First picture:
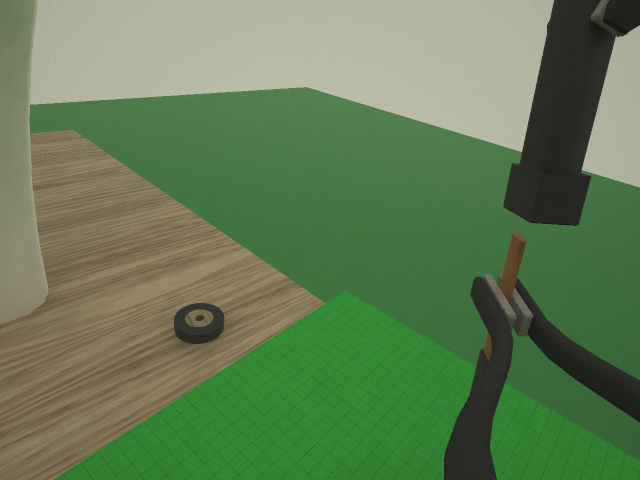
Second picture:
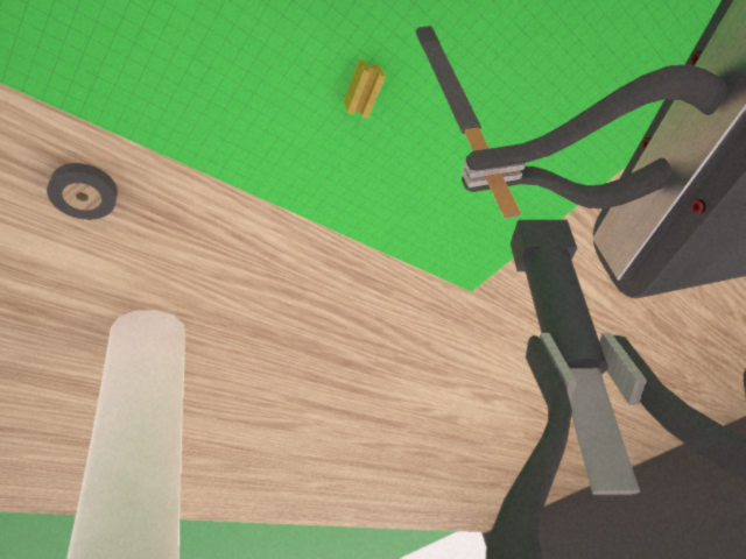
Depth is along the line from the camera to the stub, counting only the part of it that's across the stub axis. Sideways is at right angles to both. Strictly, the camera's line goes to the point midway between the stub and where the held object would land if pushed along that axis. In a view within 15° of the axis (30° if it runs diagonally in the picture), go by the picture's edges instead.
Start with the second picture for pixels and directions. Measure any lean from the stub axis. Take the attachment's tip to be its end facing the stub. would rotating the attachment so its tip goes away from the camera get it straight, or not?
no
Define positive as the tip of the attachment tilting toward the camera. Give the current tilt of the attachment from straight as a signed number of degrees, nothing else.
-9
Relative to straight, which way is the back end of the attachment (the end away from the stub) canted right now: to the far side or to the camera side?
Camera side
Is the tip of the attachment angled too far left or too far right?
Too far right
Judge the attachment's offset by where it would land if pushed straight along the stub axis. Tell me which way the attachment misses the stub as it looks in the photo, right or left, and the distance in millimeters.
Right, 4 millimeters
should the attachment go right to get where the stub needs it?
no
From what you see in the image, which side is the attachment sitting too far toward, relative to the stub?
The right
